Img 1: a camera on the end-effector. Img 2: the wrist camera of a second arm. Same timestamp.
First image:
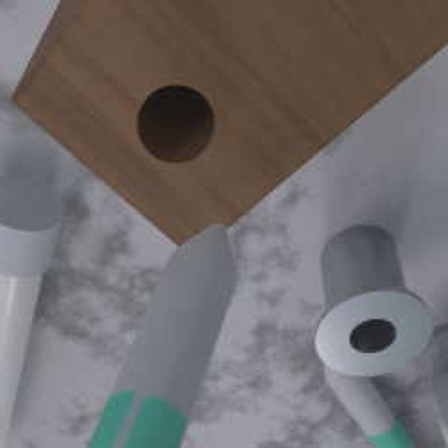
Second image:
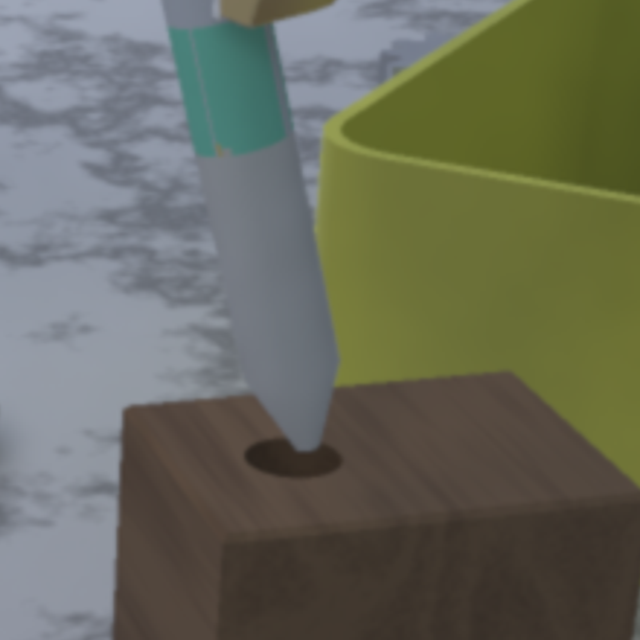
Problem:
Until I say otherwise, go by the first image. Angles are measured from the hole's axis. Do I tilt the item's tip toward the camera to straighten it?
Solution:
No.

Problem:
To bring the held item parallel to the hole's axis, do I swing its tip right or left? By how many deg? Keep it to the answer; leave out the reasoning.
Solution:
left, 13°

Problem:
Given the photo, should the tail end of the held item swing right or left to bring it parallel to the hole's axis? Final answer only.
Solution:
right

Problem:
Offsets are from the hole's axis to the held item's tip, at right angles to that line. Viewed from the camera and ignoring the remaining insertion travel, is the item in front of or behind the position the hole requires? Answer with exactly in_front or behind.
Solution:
behind

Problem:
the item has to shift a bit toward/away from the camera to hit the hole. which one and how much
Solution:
toward, 11.4 mm

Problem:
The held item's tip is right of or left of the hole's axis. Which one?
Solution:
right

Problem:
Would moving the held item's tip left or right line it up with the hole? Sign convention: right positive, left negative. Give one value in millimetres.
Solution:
-7.3
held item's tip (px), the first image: [218, 229]
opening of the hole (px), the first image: [175, 125]
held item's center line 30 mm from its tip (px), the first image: [158, 386]
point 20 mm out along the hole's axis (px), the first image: [165, 201]
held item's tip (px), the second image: [307, 446]
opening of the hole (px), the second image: [293, 457]
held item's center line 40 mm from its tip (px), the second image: [233, 89]
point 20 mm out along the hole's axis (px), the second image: [306, 290]
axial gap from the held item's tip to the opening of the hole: 7.5 mm
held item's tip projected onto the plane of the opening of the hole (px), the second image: [302, 509]
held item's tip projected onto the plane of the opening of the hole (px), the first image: [219, 202]
